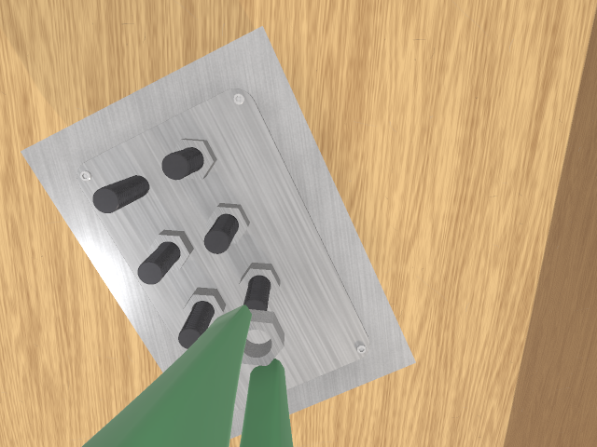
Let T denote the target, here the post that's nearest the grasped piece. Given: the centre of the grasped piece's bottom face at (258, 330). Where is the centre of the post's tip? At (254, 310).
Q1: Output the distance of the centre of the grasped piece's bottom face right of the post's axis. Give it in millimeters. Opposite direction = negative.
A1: 2.7
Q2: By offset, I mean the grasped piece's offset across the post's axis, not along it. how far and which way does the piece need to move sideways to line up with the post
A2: 2.7 mm left
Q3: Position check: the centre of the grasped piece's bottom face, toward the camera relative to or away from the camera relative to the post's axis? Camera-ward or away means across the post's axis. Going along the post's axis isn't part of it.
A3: Toward
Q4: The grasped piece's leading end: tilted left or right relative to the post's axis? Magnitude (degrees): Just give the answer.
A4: 0°
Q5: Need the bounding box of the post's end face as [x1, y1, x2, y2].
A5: [242, 299, 266, 321]
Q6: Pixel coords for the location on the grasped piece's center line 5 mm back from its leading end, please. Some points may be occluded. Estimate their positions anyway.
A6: (257, 338)
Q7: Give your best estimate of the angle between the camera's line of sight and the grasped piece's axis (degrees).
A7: 30
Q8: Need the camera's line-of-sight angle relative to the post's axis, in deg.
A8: 27
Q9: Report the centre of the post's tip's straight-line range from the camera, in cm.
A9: 16.5 cm
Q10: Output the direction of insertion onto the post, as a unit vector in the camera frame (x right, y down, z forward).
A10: [-0.01, -0.25, 0.97]
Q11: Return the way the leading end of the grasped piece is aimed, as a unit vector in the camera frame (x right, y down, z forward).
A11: [-0.01, -0.26, 0.97]
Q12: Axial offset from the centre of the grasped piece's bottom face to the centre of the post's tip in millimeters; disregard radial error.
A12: 18.5 mm
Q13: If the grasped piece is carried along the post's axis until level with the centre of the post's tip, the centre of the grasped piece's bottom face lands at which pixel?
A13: (262, 306)
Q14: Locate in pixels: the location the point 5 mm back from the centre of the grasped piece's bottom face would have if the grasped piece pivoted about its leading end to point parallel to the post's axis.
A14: (257, 338)
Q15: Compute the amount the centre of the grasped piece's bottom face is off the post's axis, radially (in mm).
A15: 3.6
